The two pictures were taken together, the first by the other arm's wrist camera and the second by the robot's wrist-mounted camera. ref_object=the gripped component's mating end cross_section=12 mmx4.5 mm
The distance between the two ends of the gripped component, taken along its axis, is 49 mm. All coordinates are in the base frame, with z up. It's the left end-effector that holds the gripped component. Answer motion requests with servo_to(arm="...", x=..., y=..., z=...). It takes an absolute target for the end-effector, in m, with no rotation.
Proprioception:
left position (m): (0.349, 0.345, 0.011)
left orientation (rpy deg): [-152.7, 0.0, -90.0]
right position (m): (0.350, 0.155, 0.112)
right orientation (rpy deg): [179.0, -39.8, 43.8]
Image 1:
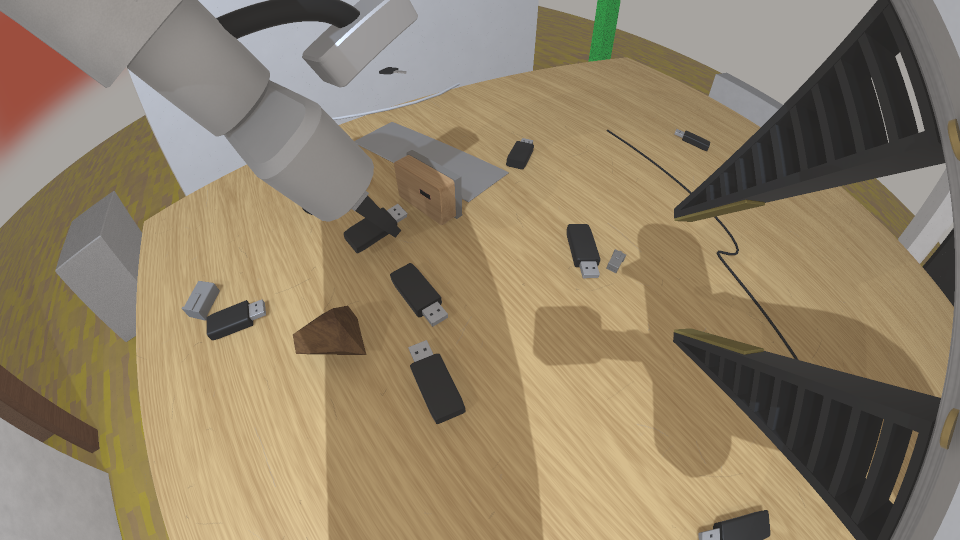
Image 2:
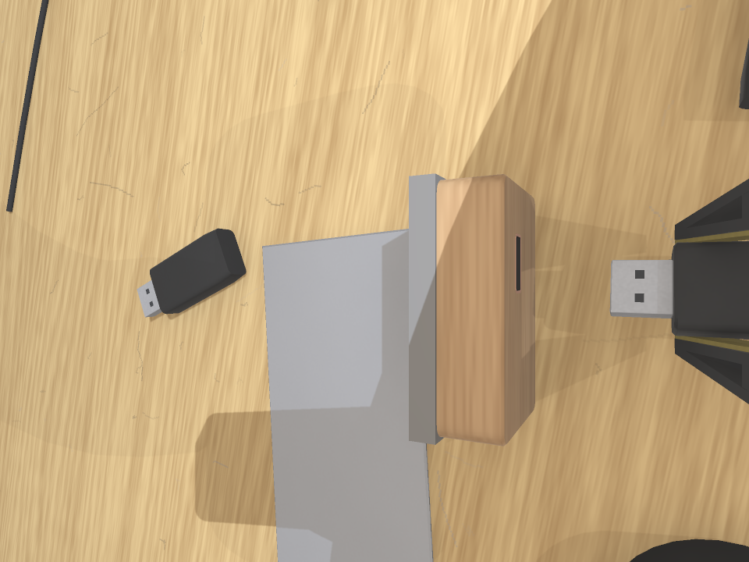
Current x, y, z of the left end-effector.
(0.349, 0.345, 0.011)

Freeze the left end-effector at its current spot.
servo_to(arm="left", x=0.349, y=0.345, z=0.011)
